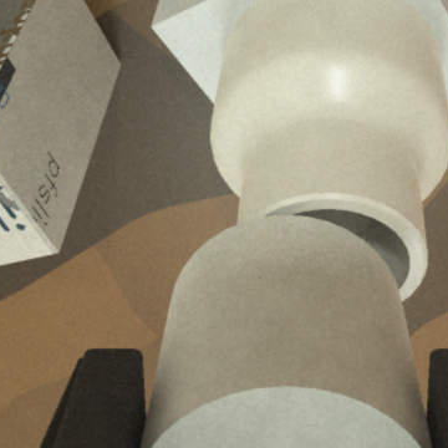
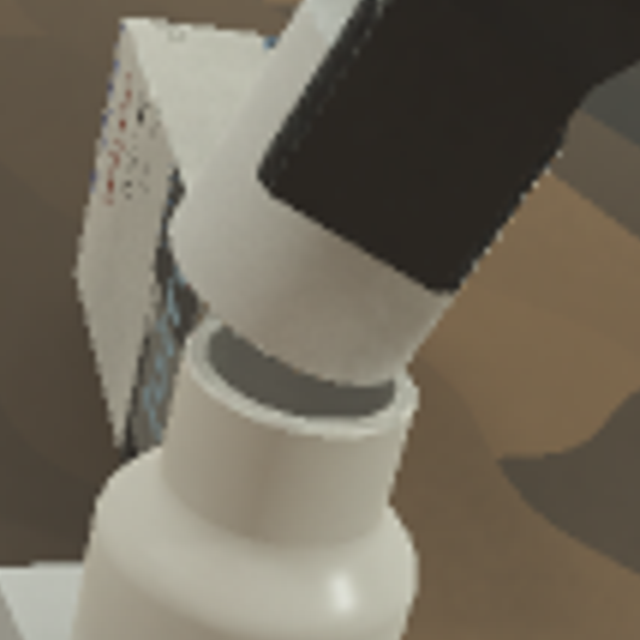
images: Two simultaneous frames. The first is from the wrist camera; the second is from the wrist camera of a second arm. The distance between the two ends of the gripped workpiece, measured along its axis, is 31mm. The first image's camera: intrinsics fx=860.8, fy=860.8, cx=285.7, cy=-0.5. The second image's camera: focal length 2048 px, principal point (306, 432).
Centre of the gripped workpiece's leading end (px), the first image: (286, 317)
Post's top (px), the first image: (330, 264)
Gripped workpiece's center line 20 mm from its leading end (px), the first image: (286, 430)
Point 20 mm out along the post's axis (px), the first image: (329, 401)
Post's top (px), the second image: (301, 367)
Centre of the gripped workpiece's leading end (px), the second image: (289, 289)
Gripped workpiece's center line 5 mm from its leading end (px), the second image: (311, 256)
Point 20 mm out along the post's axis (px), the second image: (342, 207)
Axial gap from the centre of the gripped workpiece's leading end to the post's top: 6.2 mm
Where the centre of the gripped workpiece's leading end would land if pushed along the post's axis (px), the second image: (278, 336)
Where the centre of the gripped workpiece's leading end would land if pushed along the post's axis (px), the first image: (288, 279)
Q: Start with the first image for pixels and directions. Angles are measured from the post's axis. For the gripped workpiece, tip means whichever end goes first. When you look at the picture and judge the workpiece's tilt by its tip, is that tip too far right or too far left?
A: The tip is too far left.
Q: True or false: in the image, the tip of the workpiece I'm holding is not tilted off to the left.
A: False
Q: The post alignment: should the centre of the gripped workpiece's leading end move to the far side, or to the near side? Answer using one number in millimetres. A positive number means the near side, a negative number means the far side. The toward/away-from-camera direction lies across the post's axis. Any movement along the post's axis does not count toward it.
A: +3.6
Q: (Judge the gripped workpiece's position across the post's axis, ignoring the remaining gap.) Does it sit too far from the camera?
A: Yes.
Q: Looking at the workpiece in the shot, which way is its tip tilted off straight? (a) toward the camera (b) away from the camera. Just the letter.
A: b
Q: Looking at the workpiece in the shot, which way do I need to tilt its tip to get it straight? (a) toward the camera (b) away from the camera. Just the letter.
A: a
